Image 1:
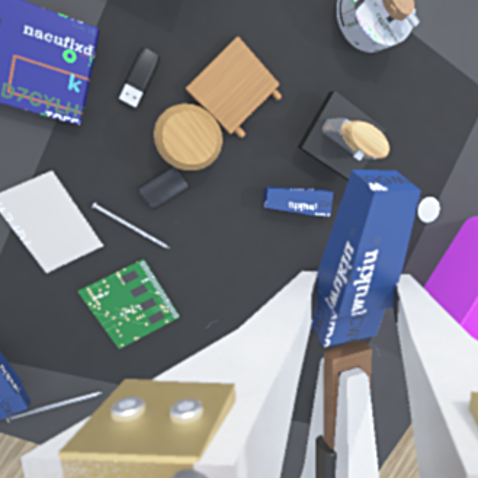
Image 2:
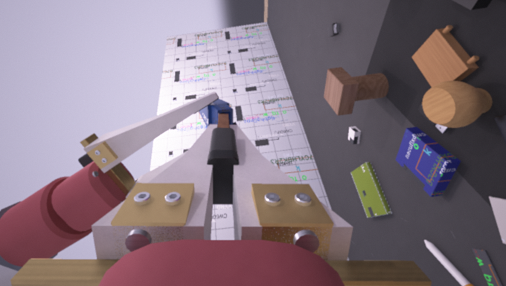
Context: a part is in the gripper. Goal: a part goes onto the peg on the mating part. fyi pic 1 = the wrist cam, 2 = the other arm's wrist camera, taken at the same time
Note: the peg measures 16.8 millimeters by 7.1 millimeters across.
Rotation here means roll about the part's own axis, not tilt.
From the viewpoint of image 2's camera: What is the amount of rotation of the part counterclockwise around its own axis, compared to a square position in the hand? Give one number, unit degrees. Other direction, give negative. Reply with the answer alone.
-29.7
